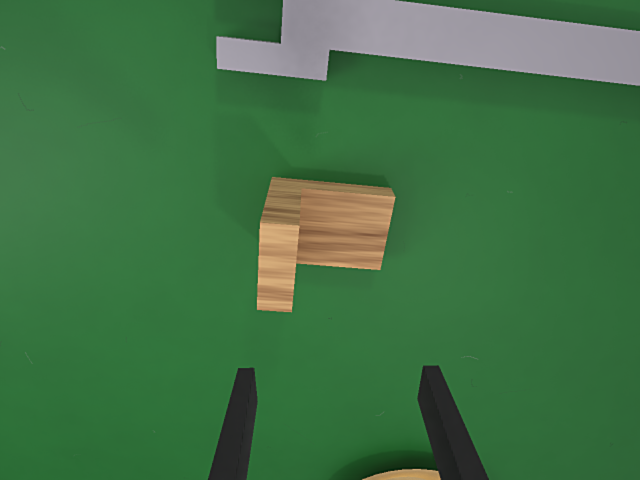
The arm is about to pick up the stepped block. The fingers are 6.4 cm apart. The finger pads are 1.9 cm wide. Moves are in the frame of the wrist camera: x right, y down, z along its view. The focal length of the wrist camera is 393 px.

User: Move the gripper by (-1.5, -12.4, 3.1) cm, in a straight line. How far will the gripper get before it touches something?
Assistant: All the way
